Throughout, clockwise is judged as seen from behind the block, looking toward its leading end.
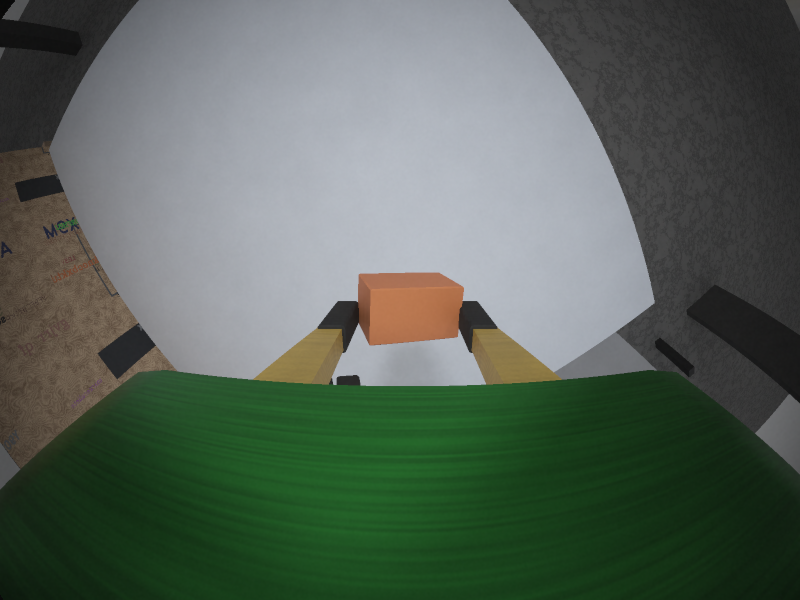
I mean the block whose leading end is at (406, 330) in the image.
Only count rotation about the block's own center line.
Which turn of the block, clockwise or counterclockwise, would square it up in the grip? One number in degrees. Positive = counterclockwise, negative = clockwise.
-19

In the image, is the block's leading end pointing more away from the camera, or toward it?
Away
